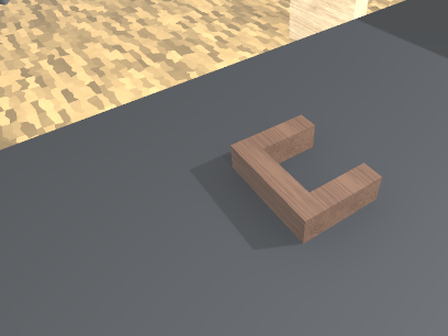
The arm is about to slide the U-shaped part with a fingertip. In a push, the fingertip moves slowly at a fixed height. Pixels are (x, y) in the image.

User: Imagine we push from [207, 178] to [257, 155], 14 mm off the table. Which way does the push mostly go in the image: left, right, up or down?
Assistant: right

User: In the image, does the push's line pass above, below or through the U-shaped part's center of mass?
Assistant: Above it

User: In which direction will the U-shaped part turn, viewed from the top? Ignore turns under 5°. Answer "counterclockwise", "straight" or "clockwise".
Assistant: clockwise
